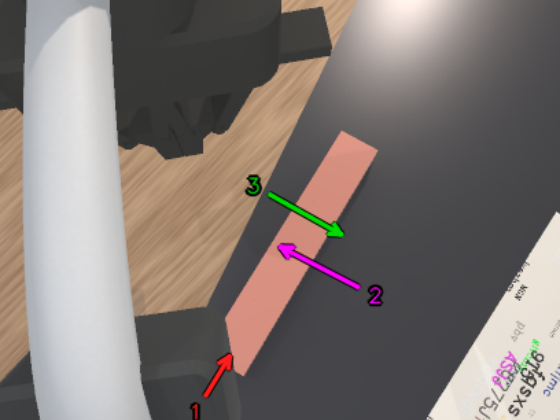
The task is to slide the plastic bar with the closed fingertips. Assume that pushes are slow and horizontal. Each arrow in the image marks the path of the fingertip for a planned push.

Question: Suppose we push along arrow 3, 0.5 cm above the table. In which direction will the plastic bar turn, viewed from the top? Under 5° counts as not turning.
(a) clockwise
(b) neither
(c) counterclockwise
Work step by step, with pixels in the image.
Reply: The push goes from (269, 194) to (341, 234).
In the image, it goes mostly right.
The center of mass is at (294, 249).
The push's line passes above the center of mass.
Pushing right, above the center of mass, turns it clockwise.
Answer: a
